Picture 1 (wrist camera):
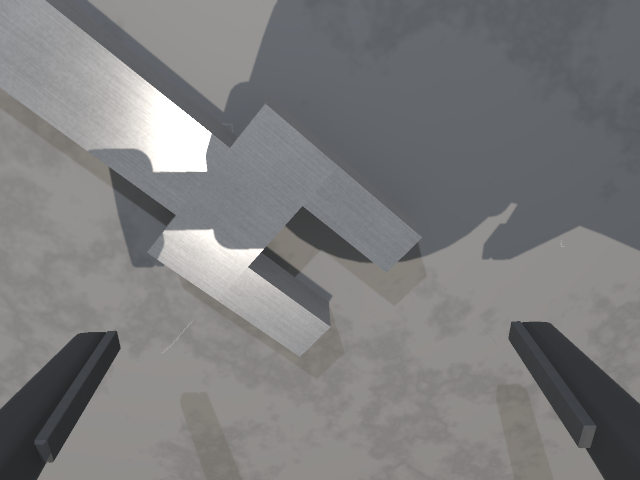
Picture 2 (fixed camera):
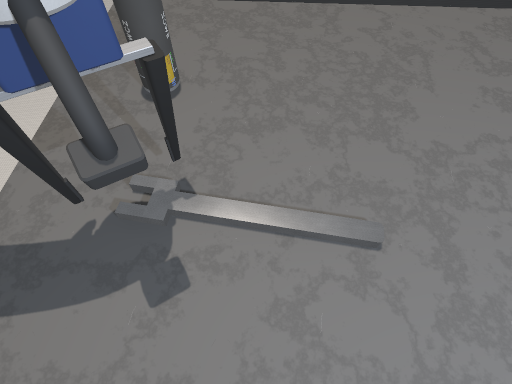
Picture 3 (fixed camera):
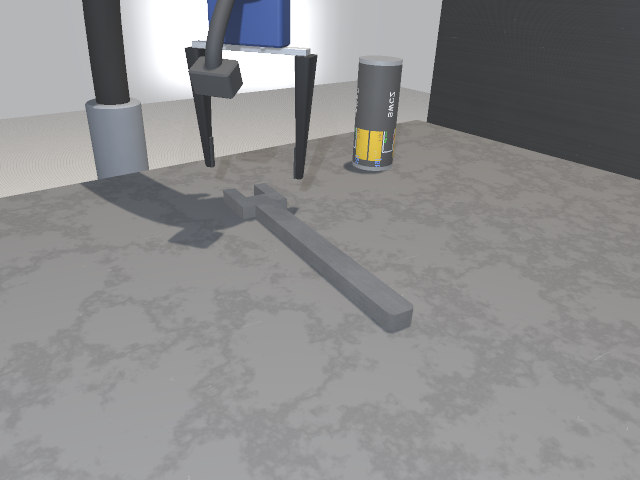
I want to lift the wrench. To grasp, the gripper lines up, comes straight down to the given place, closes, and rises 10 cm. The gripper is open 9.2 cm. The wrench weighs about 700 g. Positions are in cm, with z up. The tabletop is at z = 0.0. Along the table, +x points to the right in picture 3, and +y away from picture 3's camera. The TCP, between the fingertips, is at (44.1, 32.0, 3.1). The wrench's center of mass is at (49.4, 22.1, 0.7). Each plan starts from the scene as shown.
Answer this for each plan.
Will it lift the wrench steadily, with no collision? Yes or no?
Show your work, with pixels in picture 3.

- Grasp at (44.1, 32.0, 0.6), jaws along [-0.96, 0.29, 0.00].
Open fingertips: (215, 188) and (294, 200)
Their height above the table: 0.6 cm
Way in: clear.
The fingers overlap it by 0.7 cm from their tips.
Width at the pads: 2.7 cm
Once gripped, the pads press on it about 25° from head-on.
Weight: about 700 g
Center of mass: (299, 236), 9.8 cm horizontally from the middle of where it's gripped
That's more twist than the pads can resist.
Answer: No

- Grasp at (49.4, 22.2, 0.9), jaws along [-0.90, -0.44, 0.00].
Open fingertips: (251, 242) and (343, 225)
Their height above the table: 0.9 cm
Way in: clear.
The fingers overlap it by 0.5 cm from their tips.
Width at the pads: 2.2 cm
Once gripped, the pads press on it about 5° from head-on.
Weight: about 700 g
Center of mass: (299, 236), 0.1 cm horizontally from the middle of where it's gripped
The pads can hold that.
Answer: Yes

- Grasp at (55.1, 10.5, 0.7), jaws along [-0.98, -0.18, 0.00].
Open fingertips: (309, 316) and (435, 306)
Their height above the table: 0.7 cm
Way in: clear.
The fingers overlap it by 0.6 cm from their tips.
Width at the pads: 2.4 cm
Once gripped, the pads press on it about 15° from head-on.
Weight: about 700 g
Center of mass: (299, 236), 13.3 cm horizontally from the middle of where it's gripped
That's more twist than the pads can resist.
Answer: No

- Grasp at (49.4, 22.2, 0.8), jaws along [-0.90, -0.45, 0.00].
Open fingertips: (252, 243) and (344, 226)
Their height above the table: 0.8 cm
Way in: clear.
The fingers overlap it by 0.5 cm from their tips.
Width at the pads: 2.2 cm
Once gripped, the pads press on it about 5° from head-on.
Weight: about 700 g
Center of mass: (299, 236), 0.1 cm horizontally from the middle of where it's gripped
The pads can hold that.
Answer: Yes

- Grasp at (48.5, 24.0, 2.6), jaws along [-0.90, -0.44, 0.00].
Open fingertips: (243, 215) and (335, 200)
Their height above the table: 2.6 cm
Way in: clear.
Between the pads: nothing. They close 1.3 cm short of it.
Answer: No

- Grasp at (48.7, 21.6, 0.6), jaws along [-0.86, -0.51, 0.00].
Open fingertips: (244, 250) and (335, 229)
Their height above the table: 0.6 cm
Way in: clear.
The fingers overlap it by 0.8 cm from their tips.
Width at the pads: 2.2 cm
Once gripped, the pads press on it head-on.
Weight: about 700 g
Center of mass: (299, 236), 0.2 cm horizontally from the middle of where it's gripped
The pads can hold that.
Answer: Yes

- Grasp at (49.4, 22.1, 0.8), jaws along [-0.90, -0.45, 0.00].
Open fingertips: (251, 244) and (343, 226)
Their height above the table: 0.8 cm
Way in: clear.
The fingers overlap it by 0.5 cm from their tips.
Width at the pads: 2.2 cm
Once gripped, the pads press on it about 5° from head-on.
Weight: about 700 g
Center of mass: (299, 236), 0.1 cm horizontally from the middle of where it's gripped
The pads can hold that.
Answer: Yes

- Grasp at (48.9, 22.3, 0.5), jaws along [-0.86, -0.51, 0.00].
Open fingertips: (247, 247) and (336, 227)
Their height above the table: 0.5 cm
Way in: clear.
The fingers overlap it by 0.8 cm from their tips.
Width at the pads: 2.2 cm
Once gripped, the pads press on it head-on.
Weight: about 700 g
Center of mass: (299, 236), 0.4 cm horizontally from the middle of where it's gripped
The pads can hold that.
Answer: Yes
